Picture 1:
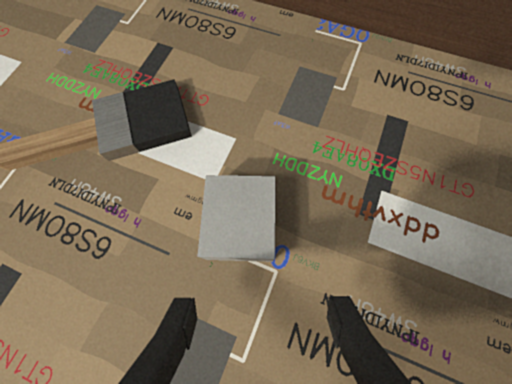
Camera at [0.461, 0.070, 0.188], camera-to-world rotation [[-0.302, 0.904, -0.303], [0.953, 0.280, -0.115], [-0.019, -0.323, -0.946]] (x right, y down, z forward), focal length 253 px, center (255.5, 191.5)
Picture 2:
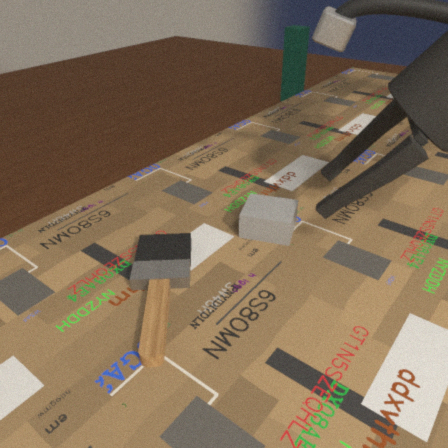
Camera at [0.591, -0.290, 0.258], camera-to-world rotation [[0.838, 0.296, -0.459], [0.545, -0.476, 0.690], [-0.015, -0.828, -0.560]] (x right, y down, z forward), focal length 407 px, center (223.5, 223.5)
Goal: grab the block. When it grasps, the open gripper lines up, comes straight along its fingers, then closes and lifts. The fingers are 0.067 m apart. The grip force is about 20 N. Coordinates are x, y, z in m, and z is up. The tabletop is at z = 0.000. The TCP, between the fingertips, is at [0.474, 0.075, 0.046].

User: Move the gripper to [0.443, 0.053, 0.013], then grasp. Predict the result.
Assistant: It's held firmly, and lifts cleanly.
